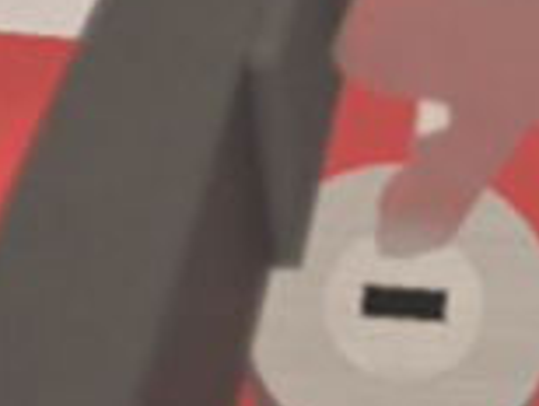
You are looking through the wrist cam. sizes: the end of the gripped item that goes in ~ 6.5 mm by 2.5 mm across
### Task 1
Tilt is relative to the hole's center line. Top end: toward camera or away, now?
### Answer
away
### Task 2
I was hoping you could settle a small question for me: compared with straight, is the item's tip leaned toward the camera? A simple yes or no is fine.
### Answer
Yes
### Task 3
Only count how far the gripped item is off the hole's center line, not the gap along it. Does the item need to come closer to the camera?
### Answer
No.
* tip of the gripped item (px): (392, 241)
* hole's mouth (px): (404, 303)
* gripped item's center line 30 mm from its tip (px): (527, 21)
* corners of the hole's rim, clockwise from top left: (362, 283), (448, 289), (445, 323), (359, 317)
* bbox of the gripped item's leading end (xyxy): [377, 223, 406, 259]
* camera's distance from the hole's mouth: 13.6 cm
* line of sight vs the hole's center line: 23.8 deg
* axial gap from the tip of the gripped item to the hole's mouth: 13.7 mm
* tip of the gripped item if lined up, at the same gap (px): (420, 225)
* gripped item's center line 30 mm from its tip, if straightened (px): (435, 13)
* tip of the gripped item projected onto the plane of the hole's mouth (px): (378, 318)
